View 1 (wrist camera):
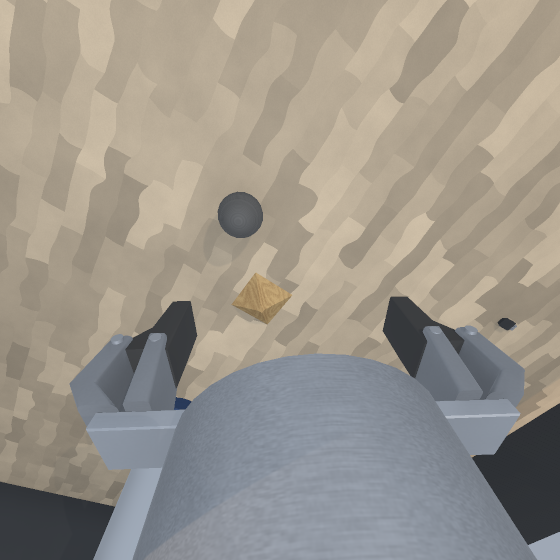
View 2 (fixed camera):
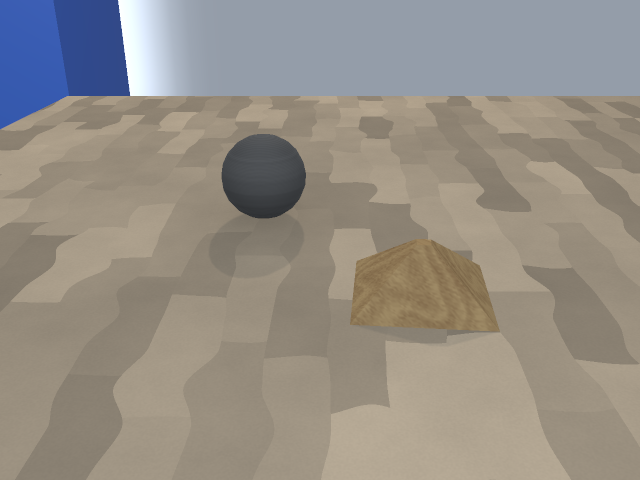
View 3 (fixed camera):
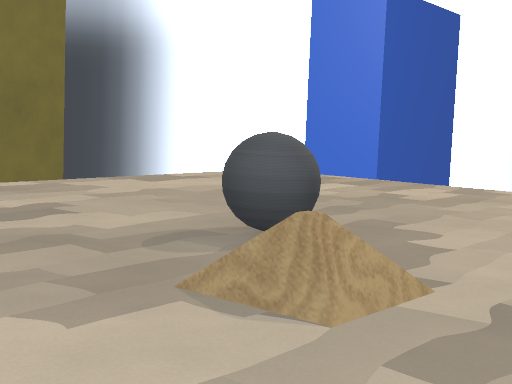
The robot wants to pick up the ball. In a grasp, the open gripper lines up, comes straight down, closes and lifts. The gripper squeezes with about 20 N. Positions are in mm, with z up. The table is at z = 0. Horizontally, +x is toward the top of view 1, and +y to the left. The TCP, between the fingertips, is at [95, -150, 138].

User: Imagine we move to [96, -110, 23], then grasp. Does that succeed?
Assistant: No

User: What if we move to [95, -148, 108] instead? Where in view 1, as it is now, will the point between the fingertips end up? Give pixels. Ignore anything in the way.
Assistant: [284, 289]

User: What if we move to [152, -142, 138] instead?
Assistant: [276, 212]

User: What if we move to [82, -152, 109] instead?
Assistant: [290, 307]

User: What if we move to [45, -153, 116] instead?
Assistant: [291, 356]
